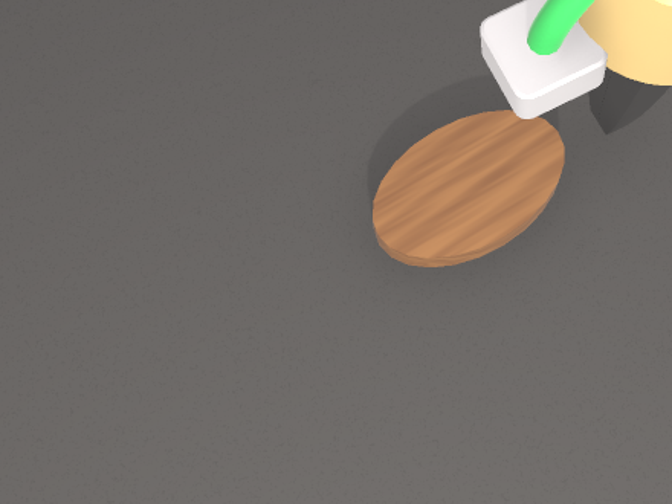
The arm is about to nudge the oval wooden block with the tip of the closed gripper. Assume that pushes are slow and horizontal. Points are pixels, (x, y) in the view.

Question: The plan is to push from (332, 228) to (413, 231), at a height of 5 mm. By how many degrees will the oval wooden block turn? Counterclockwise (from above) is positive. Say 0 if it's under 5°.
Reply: 15

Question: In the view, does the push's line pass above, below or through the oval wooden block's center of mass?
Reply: Below it

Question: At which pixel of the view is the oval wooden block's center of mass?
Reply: (469, 187)

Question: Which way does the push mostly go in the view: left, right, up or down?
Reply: right
